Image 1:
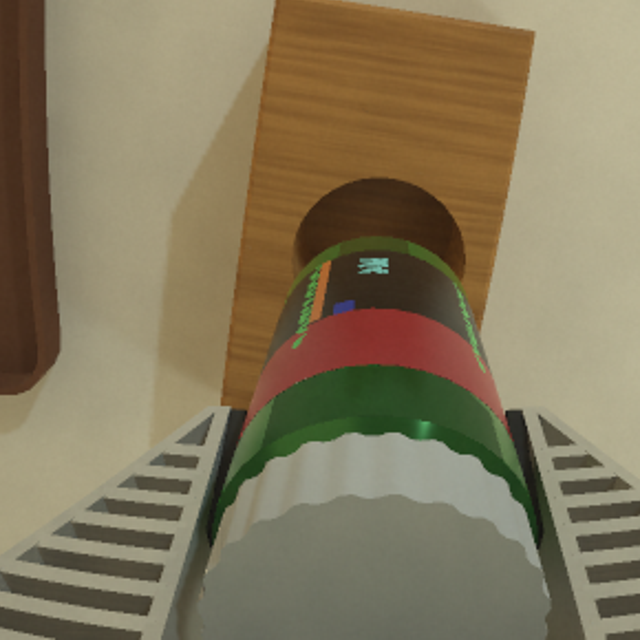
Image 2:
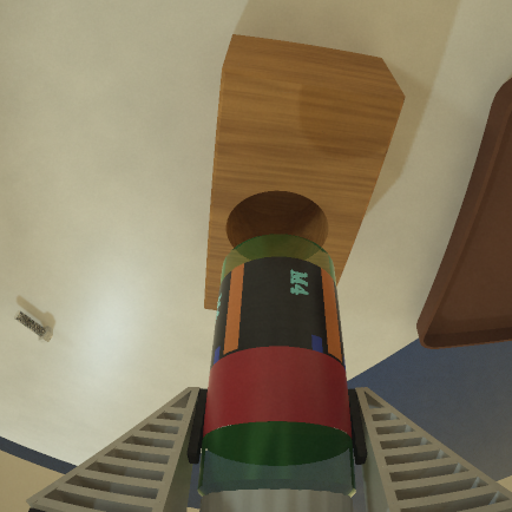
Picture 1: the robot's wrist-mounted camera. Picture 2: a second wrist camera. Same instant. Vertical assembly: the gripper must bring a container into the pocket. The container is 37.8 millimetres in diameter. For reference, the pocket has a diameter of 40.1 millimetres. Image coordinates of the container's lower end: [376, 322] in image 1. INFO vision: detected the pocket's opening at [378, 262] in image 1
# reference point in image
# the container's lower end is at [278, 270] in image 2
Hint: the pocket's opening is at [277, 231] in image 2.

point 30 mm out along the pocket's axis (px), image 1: [378, 307]
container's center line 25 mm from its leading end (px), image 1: [376, 375]
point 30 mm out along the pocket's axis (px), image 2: [277, 291]
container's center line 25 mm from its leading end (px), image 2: [278, 331]
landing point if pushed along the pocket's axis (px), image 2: [278, 221]
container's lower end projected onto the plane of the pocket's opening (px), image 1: [376, 283]
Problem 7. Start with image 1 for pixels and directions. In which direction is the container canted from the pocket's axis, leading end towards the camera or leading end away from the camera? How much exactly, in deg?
0 degrees
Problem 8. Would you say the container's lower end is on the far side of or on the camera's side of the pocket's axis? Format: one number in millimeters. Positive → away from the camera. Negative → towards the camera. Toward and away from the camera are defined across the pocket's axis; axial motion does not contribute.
5
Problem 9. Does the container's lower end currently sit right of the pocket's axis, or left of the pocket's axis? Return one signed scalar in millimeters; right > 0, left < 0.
0
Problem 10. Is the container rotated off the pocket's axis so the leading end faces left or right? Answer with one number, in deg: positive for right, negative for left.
0
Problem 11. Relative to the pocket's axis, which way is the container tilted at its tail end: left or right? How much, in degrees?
0 degrees
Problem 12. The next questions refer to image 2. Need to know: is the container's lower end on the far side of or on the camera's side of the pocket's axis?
camera's side
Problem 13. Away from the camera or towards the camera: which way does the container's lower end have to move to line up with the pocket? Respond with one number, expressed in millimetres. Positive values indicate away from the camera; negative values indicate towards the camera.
5
